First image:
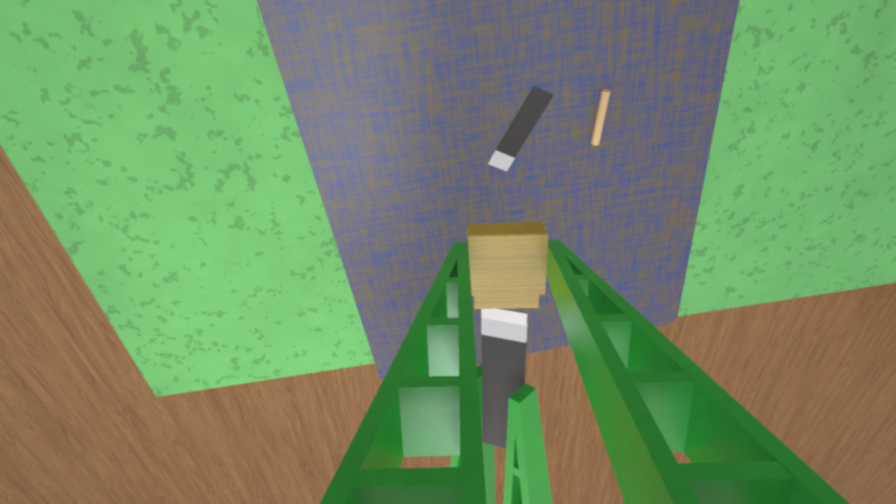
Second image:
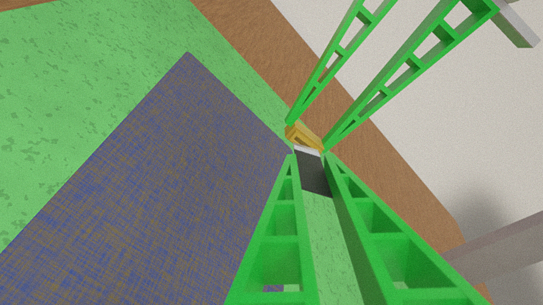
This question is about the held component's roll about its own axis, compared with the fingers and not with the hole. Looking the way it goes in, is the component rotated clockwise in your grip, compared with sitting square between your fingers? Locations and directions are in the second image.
Yes

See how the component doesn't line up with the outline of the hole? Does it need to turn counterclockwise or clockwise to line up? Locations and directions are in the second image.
clockwise
